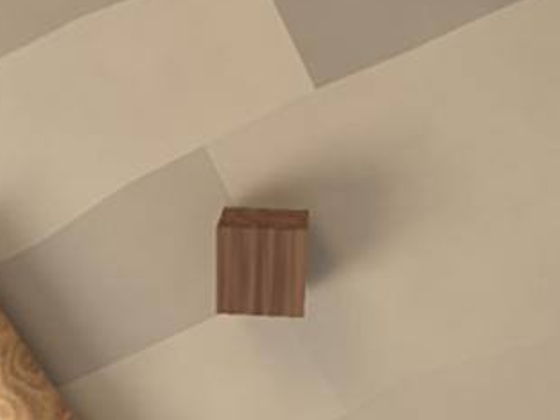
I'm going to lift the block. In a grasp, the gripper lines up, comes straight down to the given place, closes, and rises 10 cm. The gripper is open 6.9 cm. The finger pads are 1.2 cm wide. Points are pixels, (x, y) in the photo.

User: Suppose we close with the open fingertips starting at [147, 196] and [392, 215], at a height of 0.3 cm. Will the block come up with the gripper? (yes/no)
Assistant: yes
